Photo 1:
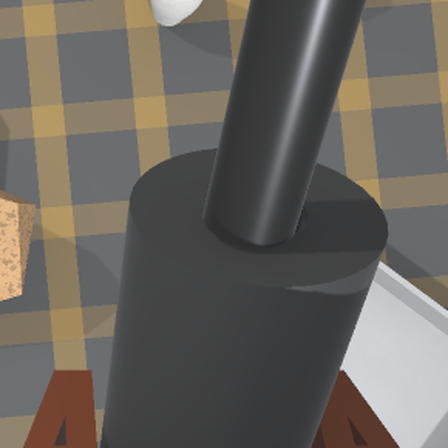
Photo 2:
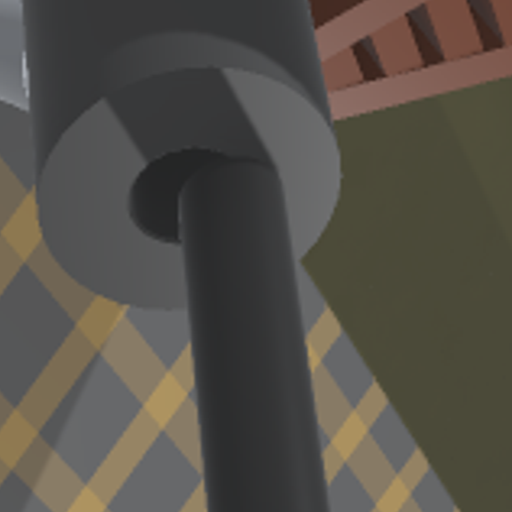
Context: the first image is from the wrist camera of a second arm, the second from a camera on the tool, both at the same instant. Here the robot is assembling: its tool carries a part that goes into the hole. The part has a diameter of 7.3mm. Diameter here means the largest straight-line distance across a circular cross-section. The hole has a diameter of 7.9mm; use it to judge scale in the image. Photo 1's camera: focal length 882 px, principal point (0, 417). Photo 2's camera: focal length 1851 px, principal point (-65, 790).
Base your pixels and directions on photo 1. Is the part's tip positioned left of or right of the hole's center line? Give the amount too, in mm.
0 mm
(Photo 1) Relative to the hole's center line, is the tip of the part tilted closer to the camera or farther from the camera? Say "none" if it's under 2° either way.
none
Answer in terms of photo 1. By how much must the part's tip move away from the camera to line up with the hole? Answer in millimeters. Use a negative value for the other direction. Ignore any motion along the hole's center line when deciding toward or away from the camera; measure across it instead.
3
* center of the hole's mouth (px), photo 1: (256, 210)
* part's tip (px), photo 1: (248, 222)
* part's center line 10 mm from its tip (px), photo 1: (280, 101)
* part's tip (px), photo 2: (230, 200)
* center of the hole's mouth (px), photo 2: (187, 197)
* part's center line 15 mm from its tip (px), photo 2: (249, 355)
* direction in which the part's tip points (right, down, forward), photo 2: [0.01, -0.84, 0.55]
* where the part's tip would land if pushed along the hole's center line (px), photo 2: (230, 194)
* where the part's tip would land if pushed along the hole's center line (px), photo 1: (247, 228)
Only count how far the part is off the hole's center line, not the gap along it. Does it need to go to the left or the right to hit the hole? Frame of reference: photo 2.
left
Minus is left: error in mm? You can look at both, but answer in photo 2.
3 mm
